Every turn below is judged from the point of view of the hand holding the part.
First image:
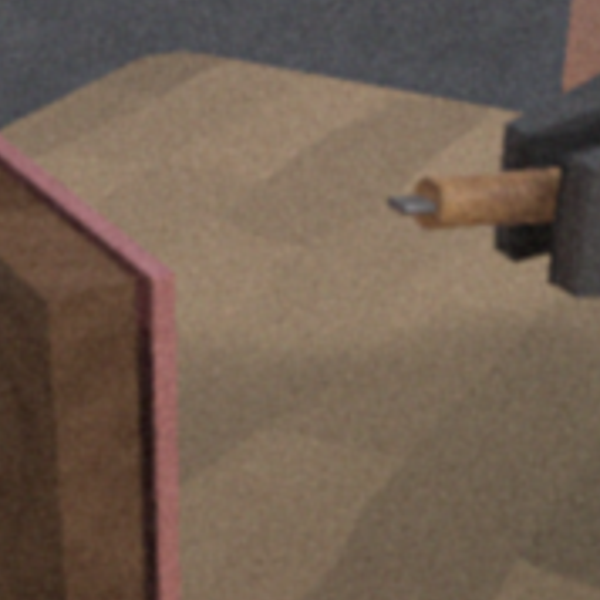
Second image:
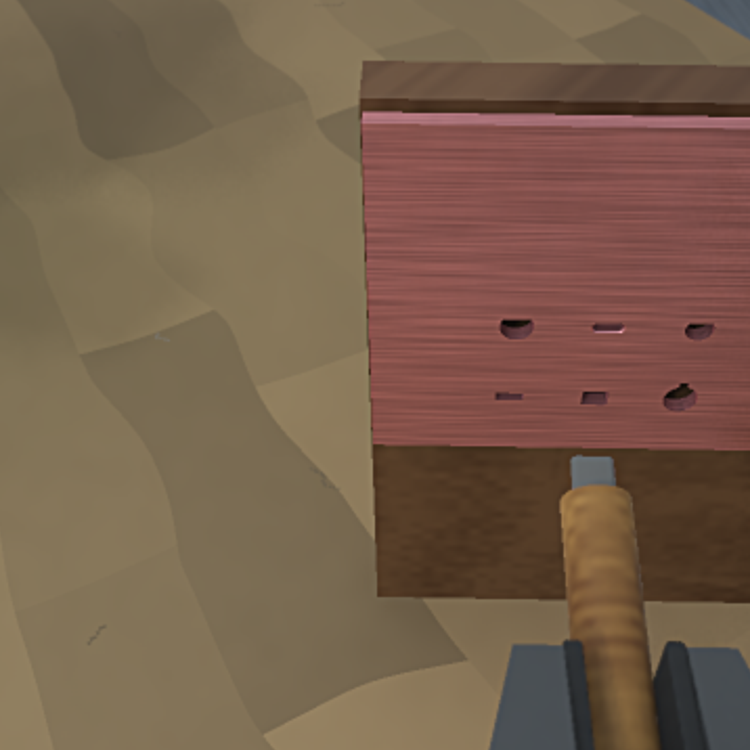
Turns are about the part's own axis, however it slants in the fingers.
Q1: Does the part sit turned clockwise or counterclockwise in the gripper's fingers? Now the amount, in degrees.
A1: 0 deg
